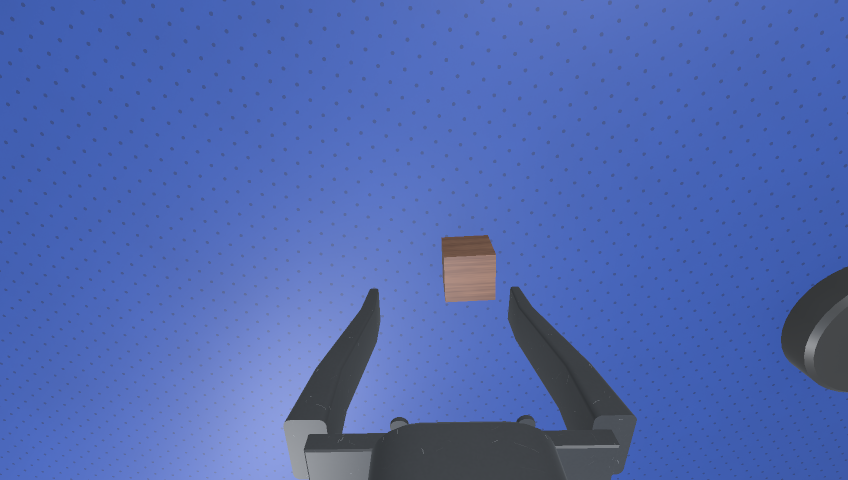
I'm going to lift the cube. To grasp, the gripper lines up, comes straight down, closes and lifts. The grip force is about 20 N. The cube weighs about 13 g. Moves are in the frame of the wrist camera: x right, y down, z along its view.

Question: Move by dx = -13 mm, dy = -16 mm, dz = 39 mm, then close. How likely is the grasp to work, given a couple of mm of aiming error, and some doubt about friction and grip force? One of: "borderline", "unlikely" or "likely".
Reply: unlikely

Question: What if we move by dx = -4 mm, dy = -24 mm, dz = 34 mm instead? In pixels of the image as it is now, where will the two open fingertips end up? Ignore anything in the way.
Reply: [380, 253] and [489, 251]

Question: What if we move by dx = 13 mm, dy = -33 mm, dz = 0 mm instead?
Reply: [407, 237] and [536, 235]

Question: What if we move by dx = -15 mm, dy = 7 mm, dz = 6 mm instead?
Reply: [350, 317] and [475, 315]
